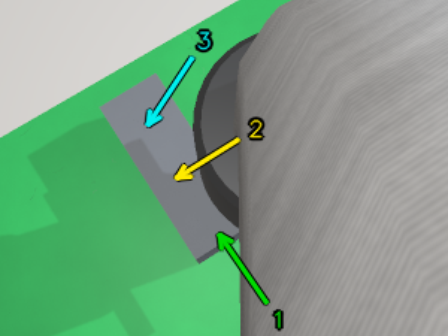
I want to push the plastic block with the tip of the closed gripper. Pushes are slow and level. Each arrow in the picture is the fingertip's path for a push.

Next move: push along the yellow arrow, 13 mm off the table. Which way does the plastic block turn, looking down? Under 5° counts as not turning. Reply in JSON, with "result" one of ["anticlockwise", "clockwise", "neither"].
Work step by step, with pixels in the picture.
The push goes from [237, 140] to [177, 177].
In the picture, it goes mostly left.
The center of mass is at [178, 173].
The push's line passes through the center of mass.
Pushing left, through the center of mass, slides it with almost no turn.
Answer: {"result": "neither"}
